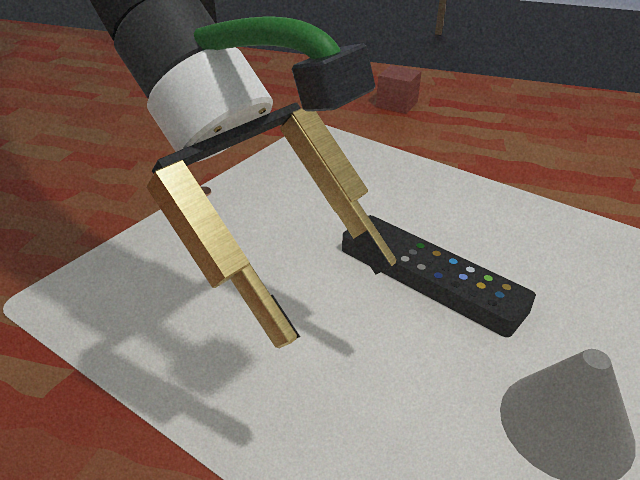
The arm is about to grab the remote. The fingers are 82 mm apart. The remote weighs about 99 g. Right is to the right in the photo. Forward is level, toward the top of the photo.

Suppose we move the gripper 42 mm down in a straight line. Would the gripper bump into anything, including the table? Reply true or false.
false
